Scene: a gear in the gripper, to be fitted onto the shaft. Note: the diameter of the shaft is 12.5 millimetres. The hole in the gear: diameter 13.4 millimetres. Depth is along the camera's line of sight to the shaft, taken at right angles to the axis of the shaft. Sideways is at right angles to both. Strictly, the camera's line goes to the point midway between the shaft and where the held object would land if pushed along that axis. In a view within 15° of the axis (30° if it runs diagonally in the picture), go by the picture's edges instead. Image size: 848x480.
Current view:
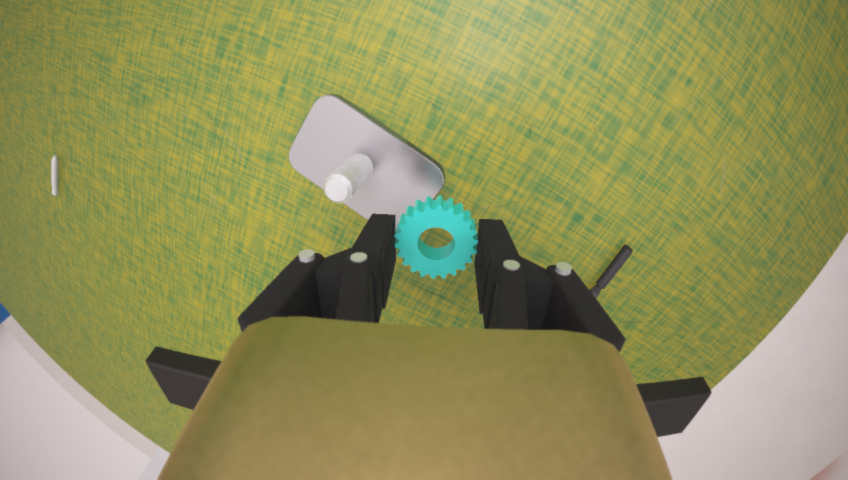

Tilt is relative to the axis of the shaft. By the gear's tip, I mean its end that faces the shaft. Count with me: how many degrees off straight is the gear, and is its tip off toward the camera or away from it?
3 degrees, away from the camera.

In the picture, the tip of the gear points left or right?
left

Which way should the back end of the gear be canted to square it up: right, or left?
It should be canted left.

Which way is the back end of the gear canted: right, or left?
It's canted right.

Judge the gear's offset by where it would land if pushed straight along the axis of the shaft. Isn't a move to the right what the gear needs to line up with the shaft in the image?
No
